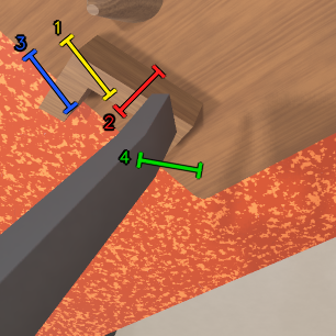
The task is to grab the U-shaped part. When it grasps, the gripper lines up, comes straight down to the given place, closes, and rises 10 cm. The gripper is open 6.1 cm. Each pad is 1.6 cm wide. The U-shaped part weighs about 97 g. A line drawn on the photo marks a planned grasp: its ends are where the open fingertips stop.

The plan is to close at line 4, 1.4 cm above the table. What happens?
The fingers miss it, and close on air.
